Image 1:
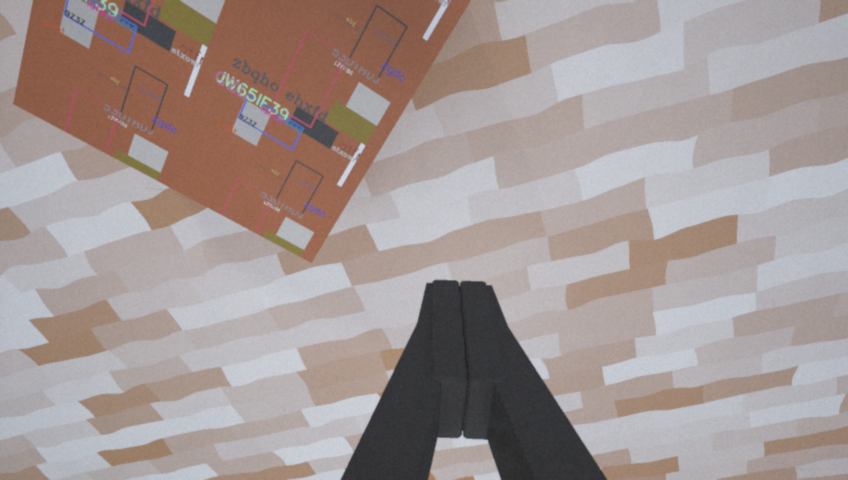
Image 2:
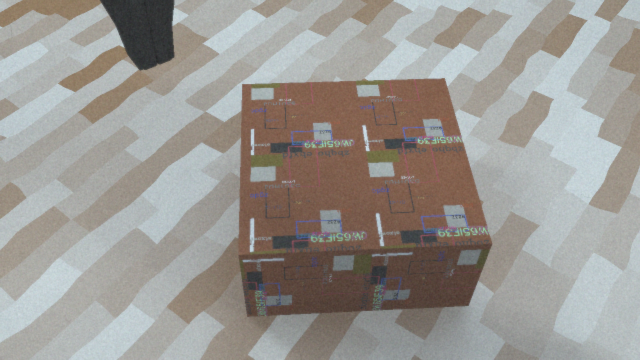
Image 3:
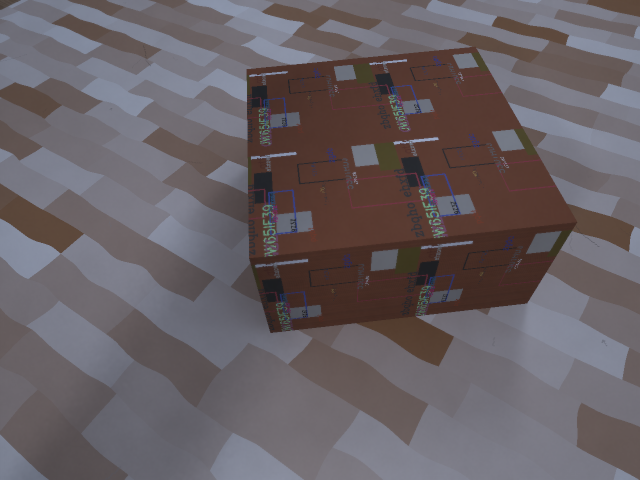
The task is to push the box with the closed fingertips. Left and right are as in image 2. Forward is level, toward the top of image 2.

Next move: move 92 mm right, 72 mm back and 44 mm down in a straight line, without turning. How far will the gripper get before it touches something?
All the way
